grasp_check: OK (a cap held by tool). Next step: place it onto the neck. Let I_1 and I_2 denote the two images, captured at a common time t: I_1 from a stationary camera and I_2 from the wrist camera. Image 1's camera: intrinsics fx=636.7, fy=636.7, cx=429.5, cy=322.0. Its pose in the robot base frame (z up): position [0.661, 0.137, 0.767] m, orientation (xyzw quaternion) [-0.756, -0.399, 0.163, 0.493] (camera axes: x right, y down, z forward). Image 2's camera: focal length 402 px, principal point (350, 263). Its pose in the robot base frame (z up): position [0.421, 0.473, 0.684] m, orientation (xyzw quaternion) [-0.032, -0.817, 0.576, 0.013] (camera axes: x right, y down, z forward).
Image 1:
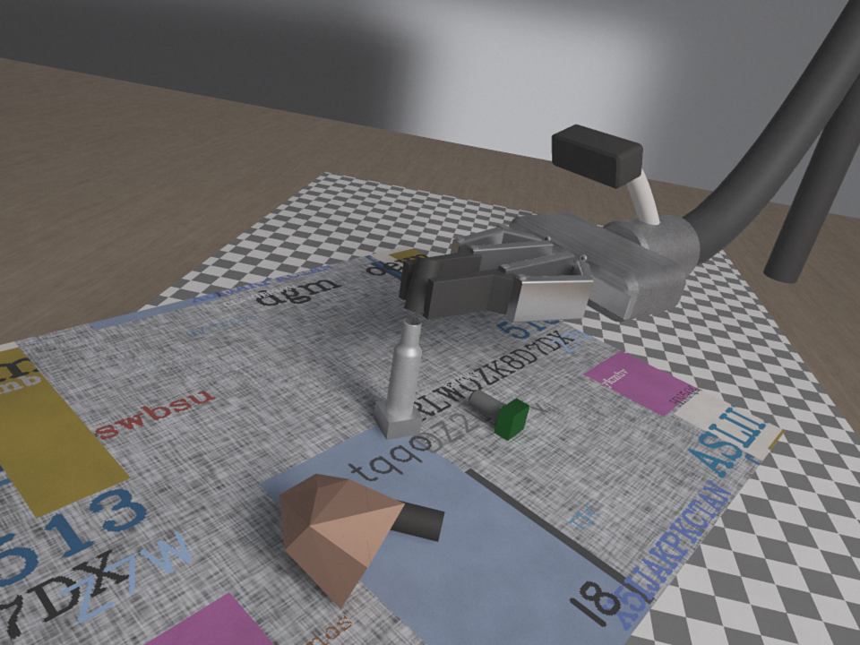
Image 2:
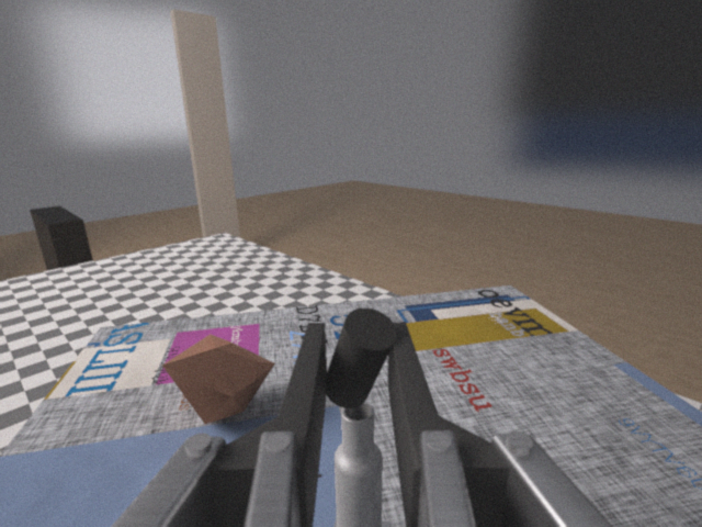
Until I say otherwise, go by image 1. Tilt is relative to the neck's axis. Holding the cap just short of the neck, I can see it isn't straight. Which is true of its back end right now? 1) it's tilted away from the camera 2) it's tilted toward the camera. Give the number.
1
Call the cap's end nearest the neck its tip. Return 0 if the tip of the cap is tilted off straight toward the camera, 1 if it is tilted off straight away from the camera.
0
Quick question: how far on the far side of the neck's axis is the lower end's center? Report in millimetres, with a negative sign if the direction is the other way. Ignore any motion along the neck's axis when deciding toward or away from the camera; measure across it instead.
-3.6
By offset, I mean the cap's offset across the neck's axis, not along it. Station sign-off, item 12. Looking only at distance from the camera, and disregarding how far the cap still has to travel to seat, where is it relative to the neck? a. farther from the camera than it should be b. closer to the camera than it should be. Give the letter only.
b
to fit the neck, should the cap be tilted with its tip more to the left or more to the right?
right
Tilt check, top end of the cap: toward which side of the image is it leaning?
Right
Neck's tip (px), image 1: (412, 321)
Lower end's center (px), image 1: (416, 311)
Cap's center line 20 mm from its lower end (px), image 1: (425, 278)
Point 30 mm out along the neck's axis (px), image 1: (419, 275)
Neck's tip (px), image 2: (357, 410)
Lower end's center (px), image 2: (346, 387)
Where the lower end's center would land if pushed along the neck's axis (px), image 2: (346, 408)
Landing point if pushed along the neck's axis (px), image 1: (414, 324)
